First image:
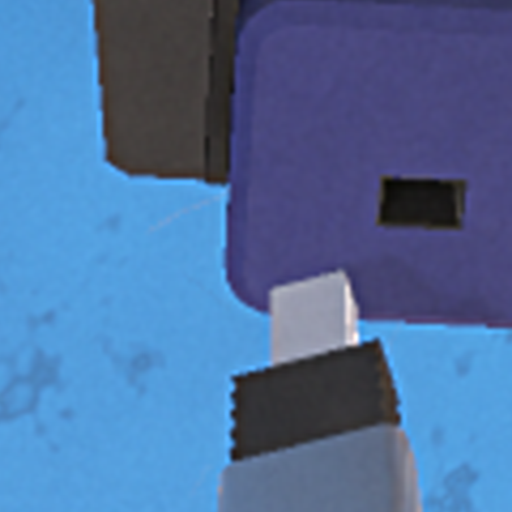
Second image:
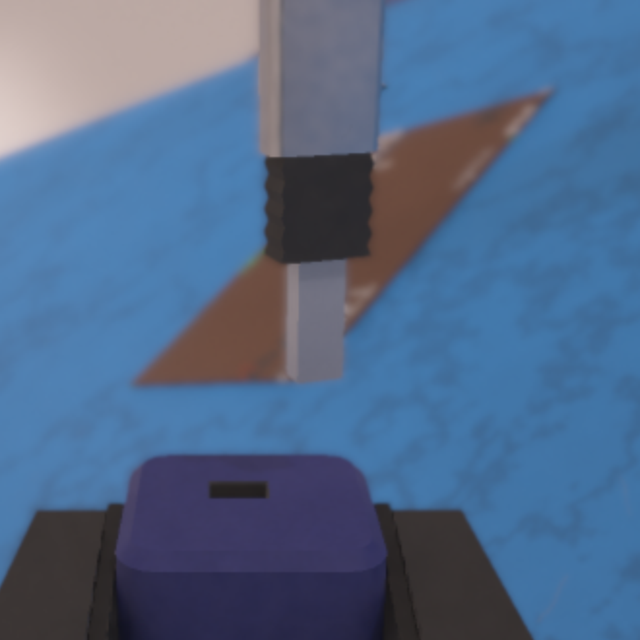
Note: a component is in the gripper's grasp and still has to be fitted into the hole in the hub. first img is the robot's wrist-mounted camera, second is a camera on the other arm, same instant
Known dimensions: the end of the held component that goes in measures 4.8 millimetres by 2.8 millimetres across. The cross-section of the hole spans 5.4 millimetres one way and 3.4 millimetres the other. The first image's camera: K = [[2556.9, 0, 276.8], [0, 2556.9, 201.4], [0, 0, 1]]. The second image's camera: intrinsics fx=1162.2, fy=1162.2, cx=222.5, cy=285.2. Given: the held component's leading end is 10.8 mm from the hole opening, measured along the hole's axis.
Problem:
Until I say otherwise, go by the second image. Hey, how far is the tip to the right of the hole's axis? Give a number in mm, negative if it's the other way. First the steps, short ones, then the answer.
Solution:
Tip at (314, 377), hole at (238, 489)
Gap along the axis ≈ 10.8 mm
Pushed straight in, it lands at (312, 480)
Its miss has a component of 73.2 px to the right
Scale that way ≈ 10.24 px/mm
Offset = 73.2 / 10.24 = 7.1 mm
So: +7.1
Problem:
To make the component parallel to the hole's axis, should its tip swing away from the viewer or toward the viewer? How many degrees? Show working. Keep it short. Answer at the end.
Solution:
If it were straight, the component would be seen about 70° from end-on
It's seen about 70° from end-on
Its tail end leans 70 - 70 = 0°
So: 0°
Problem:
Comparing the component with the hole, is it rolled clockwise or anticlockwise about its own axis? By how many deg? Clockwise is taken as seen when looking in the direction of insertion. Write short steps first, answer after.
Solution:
Across its tip, its midline runs from (291, 380) to (337, 374)
Matched to the hole, that would run from (289, 377) to (339, 377)
So it's rolled about 20° anticlockwise
So: Anticlockwise, 20°
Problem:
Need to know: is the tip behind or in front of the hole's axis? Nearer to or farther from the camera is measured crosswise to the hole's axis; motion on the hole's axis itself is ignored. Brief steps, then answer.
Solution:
The second image: tip at (314, 377), hole at (238, 489)
The first image: tip at (313, 297), hole at (421, 203)
Let g be the gap along the axis, d the offset away from the second image's camera, and s the offset to the right in the second image
s ≈ 7.2 mm
In the second image it looks 10.7 mm out along the axis: 0.91 g + 0.42 d - 0.01 s = 10.7
In the first image it looks 5.2 mm out along the axis: 0.43 g + 0.88 d - 0.21 s = 5.2
Solving: g = 10.7 mm, d = 2.4 mm
So: Behind
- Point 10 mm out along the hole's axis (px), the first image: (428, 269)
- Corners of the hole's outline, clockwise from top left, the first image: (383, 178), (463, 182), (459, 228), (379, 223)
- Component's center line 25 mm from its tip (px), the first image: (318, 504)
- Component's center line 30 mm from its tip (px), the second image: (321, 60)
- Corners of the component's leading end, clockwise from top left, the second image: (285, 375), (331, 370), (343, 379), (297, 384)
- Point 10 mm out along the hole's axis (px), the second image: (239, 392)
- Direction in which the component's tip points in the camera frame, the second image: [0.00, 0.97, 0.26]
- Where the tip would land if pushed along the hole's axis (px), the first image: (312, 224)
